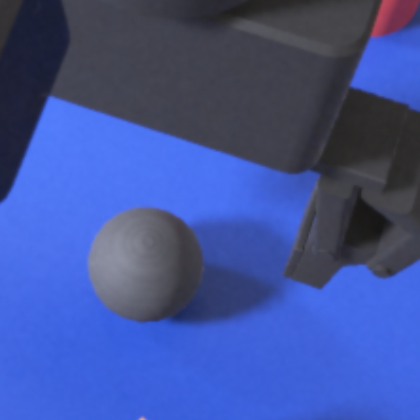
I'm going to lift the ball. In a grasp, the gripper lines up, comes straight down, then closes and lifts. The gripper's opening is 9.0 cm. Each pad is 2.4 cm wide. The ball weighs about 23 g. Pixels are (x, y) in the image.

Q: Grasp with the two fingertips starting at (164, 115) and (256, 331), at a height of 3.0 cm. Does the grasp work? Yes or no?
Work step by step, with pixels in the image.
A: Way in: clear.
The fingers overlap it by 0.6 cm from their tips.
They meet a corner or a slope.
That's too steep for friction to hold.
Answer: No
